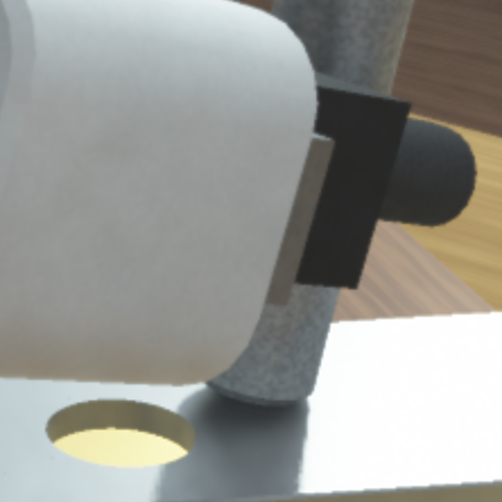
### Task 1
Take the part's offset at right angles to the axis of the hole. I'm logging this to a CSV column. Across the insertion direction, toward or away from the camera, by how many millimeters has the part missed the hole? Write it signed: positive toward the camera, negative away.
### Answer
-12

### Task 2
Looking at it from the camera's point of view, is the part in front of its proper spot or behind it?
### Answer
behind

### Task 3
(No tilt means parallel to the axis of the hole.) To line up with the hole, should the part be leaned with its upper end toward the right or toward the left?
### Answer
Its upper end should be leaned toward the left.

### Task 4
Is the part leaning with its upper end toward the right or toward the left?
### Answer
Its upper end is leaning toward the right.

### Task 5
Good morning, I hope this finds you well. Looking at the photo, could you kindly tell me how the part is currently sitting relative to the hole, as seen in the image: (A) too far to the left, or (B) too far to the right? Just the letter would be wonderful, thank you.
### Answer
B

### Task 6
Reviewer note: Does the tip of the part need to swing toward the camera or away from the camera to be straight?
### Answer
The tip needs to swing 5.1° away from the camera.
